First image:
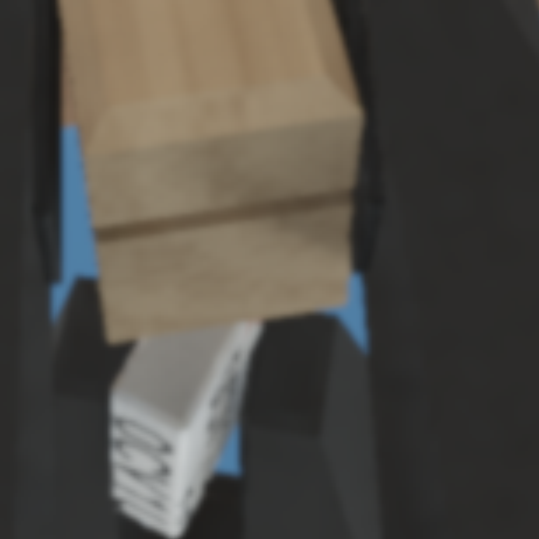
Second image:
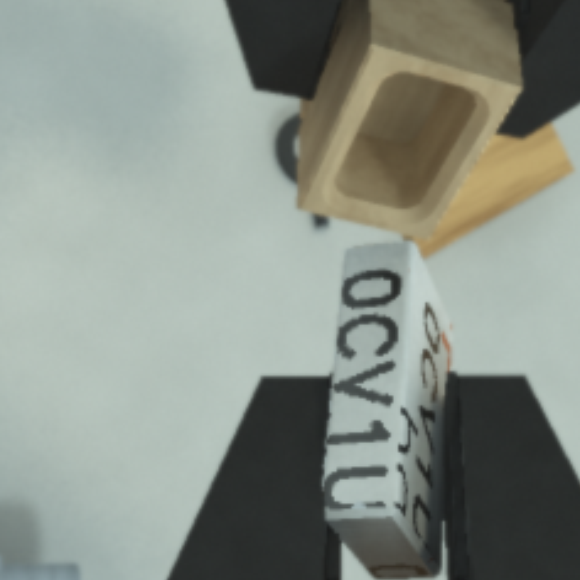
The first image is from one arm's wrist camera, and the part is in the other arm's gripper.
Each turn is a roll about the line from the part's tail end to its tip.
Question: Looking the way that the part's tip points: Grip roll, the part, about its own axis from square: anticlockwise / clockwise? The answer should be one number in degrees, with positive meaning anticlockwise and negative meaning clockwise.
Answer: +17
